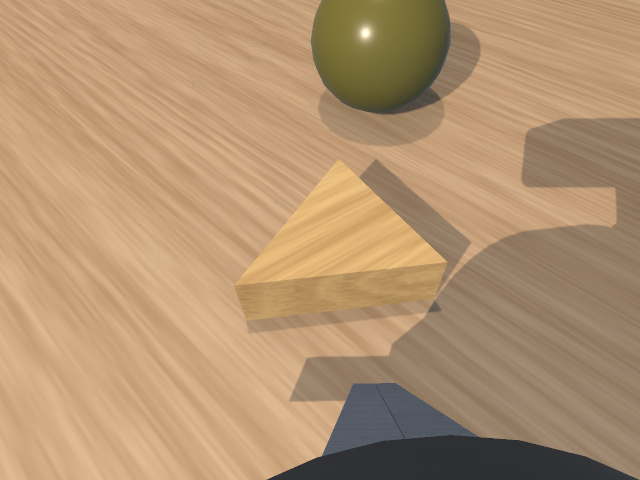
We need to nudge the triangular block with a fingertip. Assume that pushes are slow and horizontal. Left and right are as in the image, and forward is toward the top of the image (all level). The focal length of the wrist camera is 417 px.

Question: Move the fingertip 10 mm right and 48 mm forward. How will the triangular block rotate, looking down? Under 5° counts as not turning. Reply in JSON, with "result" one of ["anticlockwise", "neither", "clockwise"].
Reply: {"result": "anticlockwise"}

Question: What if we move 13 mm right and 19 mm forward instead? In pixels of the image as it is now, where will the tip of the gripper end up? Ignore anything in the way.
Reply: (417, 339)

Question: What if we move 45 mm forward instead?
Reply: (362, 262)

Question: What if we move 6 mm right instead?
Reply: (400, 414)

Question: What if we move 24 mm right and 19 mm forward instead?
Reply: (460, 340)
